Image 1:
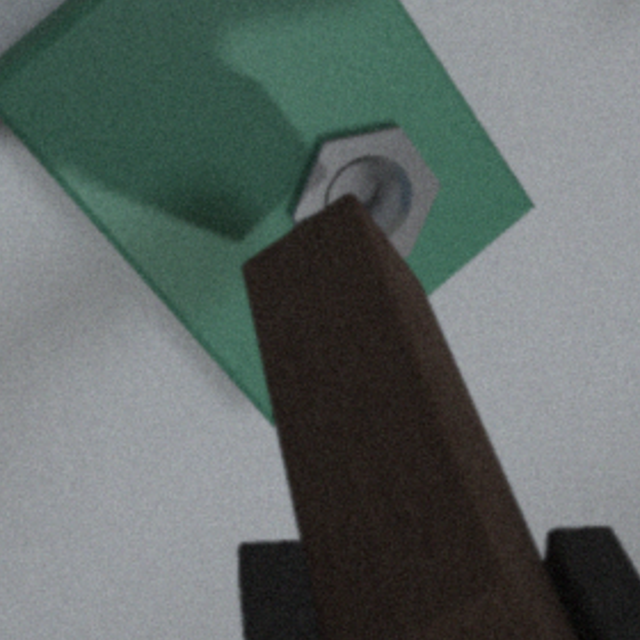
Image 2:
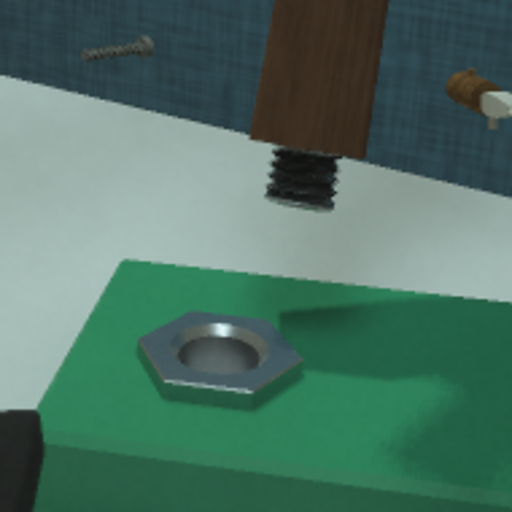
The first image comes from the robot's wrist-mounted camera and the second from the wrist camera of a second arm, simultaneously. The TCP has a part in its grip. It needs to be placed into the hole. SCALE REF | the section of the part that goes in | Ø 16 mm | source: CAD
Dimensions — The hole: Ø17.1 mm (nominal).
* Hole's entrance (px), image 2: (219, 347)
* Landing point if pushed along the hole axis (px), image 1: (274, 208)

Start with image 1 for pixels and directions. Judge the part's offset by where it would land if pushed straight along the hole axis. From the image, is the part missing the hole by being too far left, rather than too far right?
Yes
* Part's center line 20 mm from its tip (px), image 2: (313, 112)
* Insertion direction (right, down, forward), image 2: [-0.05, 0.97, 0.26]
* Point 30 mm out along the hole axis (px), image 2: (227, 213)
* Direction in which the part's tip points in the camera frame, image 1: [-0.01, -0.38, 0.92]

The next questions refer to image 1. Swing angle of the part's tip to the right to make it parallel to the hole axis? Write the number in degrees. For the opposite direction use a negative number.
-14

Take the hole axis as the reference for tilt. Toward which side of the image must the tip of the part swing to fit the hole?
Left
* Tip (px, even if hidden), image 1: (322, 248)
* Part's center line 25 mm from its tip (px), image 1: (342, 309)
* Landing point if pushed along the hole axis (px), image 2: (289, 317)
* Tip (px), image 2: (298, 204)

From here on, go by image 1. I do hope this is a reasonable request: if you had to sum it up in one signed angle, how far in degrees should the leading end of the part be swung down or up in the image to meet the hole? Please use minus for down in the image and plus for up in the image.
-5°

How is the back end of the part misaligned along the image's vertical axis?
Tilted down
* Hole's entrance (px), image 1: (368, 201)

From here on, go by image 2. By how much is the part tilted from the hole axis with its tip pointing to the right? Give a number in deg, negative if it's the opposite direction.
-6

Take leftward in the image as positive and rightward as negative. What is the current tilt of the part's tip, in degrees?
6°

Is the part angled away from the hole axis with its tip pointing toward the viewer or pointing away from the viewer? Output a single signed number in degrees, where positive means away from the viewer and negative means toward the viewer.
-14

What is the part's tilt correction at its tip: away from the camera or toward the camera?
The tip needs 14° away from the camera.
